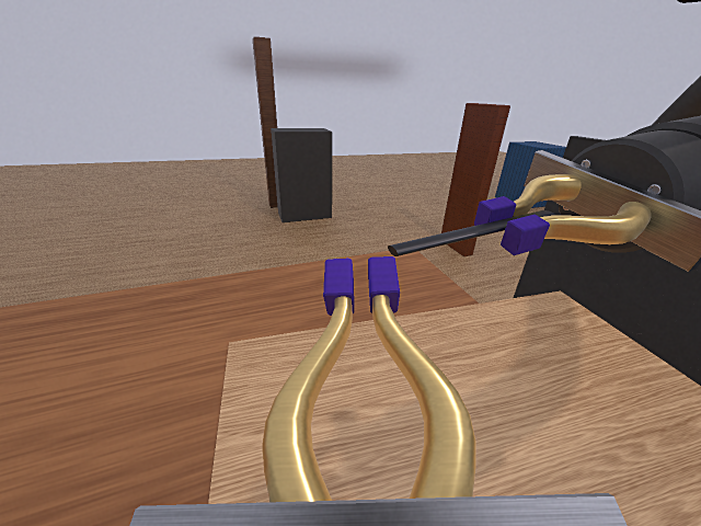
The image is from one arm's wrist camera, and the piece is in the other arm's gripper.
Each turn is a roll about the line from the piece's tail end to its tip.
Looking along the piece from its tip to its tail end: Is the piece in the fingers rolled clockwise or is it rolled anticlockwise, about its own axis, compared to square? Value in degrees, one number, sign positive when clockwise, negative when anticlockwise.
-19
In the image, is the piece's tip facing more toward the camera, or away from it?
toward
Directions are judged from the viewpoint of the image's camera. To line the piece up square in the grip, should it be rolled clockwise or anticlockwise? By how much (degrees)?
clockwise, 19 degrees
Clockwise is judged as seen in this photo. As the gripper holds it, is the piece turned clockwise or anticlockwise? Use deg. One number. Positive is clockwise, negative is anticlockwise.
-19
